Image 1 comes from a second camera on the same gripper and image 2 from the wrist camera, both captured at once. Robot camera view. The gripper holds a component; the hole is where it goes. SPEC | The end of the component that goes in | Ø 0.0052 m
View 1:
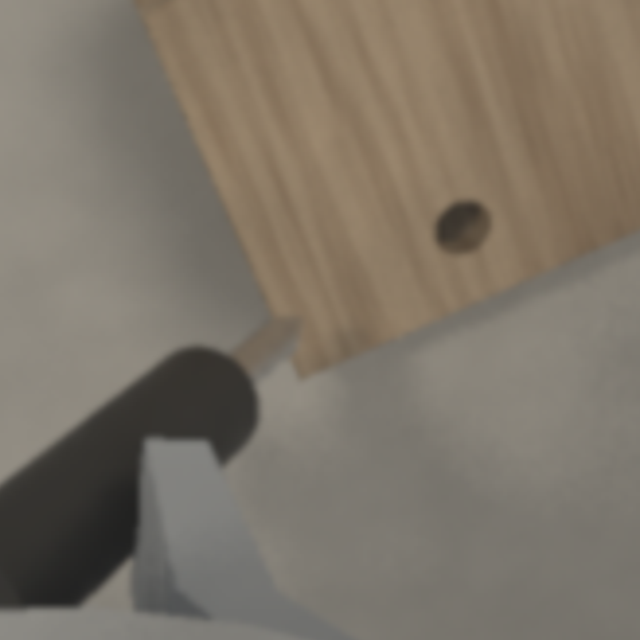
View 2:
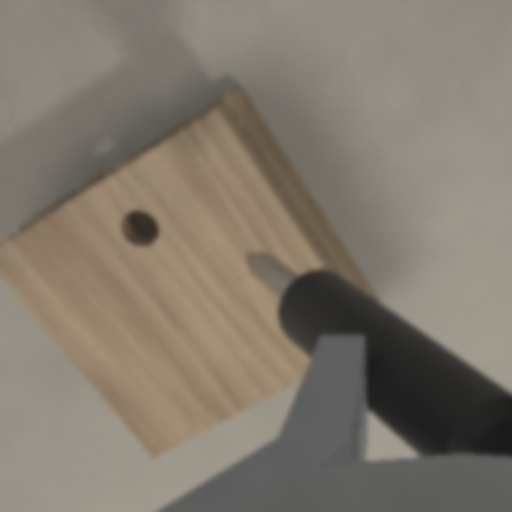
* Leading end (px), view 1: x=301, y=318
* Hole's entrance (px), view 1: x=462, y=227
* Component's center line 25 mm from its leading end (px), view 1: x=223, y=385
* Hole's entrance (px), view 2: x=139, y=228
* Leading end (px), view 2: x=246, y=253
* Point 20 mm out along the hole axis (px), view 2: x=111, y=261
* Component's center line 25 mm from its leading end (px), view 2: x=302, y=297
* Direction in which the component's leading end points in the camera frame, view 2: [-0.52, -0.41, 0.75]
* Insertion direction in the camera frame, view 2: [0.00, -0.48, 0.88]
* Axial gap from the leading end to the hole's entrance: 27 mm
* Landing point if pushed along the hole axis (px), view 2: x=269, y=209
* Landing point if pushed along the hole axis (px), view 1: x=266, y=247
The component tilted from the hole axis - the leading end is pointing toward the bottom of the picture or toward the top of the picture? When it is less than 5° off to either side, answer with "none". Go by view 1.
none
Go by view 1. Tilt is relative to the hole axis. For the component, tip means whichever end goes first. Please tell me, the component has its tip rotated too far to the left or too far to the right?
Too far to the right.
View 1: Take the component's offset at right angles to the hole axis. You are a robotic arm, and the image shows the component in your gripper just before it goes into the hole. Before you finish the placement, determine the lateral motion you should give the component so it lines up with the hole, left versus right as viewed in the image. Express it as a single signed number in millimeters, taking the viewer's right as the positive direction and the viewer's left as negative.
+28 mm
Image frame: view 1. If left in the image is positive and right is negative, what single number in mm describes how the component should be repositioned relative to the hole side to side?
-28 mm
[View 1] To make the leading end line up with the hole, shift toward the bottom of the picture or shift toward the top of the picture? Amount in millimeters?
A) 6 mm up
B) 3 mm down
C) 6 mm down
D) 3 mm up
D
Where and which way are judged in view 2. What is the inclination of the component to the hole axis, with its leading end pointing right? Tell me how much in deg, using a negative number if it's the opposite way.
-31
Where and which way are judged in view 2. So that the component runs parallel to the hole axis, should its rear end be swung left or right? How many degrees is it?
31° left
